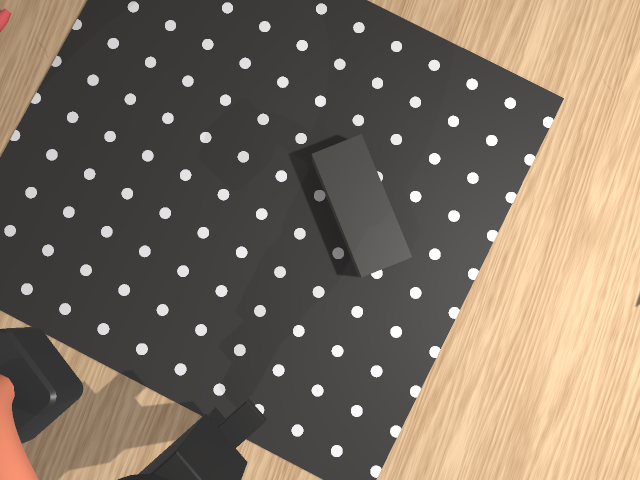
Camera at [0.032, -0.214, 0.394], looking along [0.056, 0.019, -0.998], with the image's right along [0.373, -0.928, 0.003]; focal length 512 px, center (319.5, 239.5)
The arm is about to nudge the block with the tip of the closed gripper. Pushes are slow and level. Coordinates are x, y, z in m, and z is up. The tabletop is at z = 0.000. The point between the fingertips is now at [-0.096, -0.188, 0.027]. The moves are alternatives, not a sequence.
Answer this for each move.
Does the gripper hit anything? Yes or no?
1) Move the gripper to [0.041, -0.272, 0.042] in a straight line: No
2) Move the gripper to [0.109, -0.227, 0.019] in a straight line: Yes
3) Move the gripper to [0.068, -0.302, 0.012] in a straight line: No
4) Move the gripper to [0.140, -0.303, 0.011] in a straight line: Yes
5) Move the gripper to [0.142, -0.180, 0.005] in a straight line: Yes
